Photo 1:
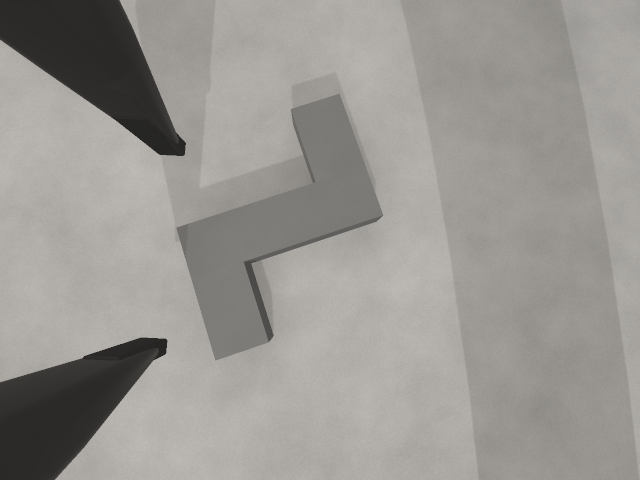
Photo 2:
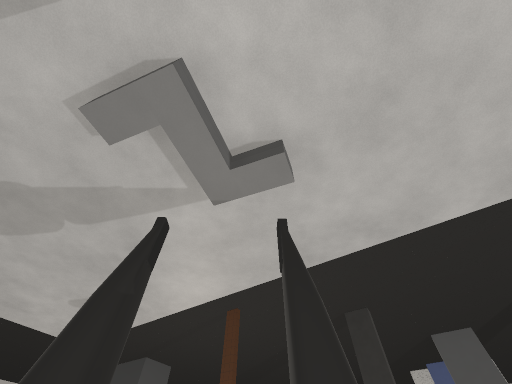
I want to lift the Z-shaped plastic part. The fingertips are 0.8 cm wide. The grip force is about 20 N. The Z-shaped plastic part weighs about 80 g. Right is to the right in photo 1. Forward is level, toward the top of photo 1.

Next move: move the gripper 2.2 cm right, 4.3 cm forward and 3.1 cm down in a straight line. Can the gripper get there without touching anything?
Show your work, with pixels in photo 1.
Path of the gripper's tip: (163, 244) to (236, 167)
Height above the table: 4.3 cm to 1.1 cm
After 4.5 cm, a finger hits the Z-shaped plastic part at (226, 267).
Answer: No.
